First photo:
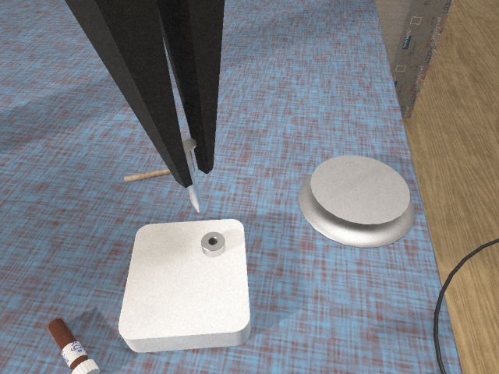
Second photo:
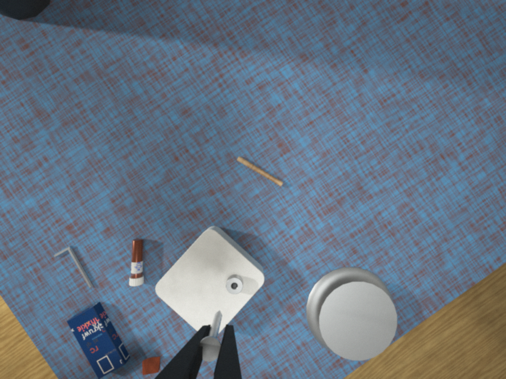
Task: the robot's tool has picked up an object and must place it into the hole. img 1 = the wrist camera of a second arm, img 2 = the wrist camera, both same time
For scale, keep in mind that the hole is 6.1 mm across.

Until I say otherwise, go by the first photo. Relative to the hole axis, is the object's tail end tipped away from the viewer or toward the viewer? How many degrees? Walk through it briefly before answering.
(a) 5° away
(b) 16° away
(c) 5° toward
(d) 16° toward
Tip at (198, 211)
30 mm back along its center line: (189, 171)
If it were straight, that would be at (191, 174)
The difference has a component of 3.6 px away from the viewer
At about 1.28 px/mm, that's 3.6 / 1.28 = 2.8 mm
Its tail end leans asin(2.8 / 30) = 5° that way, so its tip points toward the viewer
Final answer: a
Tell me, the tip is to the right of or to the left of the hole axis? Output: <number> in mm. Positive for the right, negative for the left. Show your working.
Tip at (198, 211), hole at (212, 240)
Gap along the axis ≈ 38.7 mm
Pushed straight in, it lands at (205, 249)
Its miss has a component of 8.6 px to the left
Scale that way ≈ 1.5 px/mm
Offset = 8.6 / 1.5 = 5.7 mm
Final answer: -5.7
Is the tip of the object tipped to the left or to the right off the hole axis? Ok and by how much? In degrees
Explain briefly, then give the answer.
Tip at (198, 211)
30 mm back along its center line: (189, 171)
If it were straight, that would be at (191, 174)
The difference has a component of 1.7 px to the left
At about 1.92 px/mm, that's 1.7 / 1.92 = 0.9 mm
Its tail end leans asin(0.9 / 30) = 2° that way, so its tip points to the right
Final answer: Right, 2°
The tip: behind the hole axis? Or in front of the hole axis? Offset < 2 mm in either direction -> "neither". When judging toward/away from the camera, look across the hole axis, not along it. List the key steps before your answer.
The first photo: tip at (198, 211), hole at (212, 240)
The second photo: tip at (219, 310), hole at (234, 286)
Let g be the gap along the axis, d the offset away from the first photo's camera, and s the offset to the right in the first photo
s ≈ -5.8 mm
In the first photo it looks 17.9 mm out along the axis: 0.59 g + 0.8 d + 0.02 s = 17.9
In the second photo it looks 18.7 mm out along the axis: 0.4 g - 0.84 d + 0.37 s = 18.7
Solving: g = 39.0 mm, d = -6.2 mm
Final answer: In front
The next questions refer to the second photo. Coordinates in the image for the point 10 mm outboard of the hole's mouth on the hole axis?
(233, 290)
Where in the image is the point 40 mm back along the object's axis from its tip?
(211, 341)
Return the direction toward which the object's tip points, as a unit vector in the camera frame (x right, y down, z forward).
[-0.04, 0.10, 0.99]
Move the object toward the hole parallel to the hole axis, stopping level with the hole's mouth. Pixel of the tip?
(225, 288)
